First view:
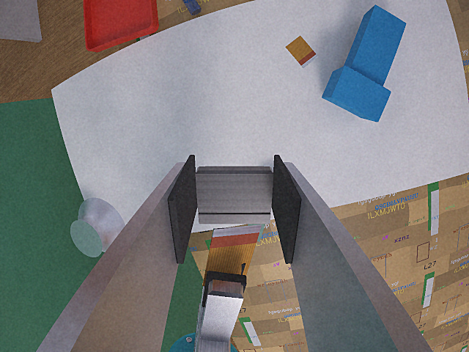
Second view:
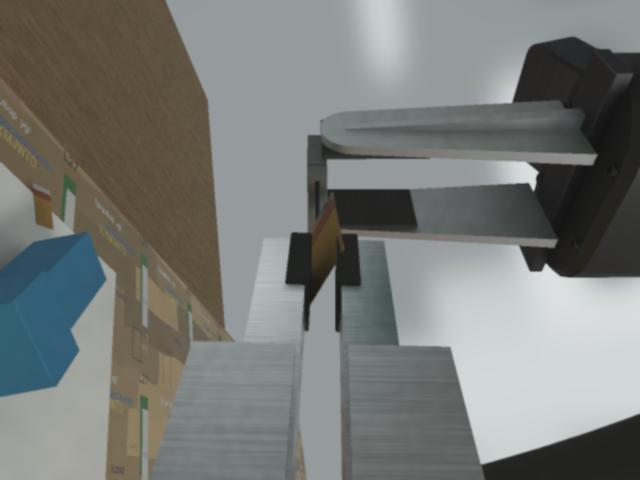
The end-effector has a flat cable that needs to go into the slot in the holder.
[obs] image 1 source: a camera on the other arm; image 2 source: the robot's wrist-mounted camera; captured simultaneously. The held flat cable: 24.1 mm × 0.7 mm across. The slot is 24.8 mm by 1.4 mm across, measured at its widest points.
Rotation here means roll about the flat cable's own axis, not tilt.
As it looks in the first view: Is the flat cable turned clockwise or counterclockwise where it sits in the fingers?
counterclockwise
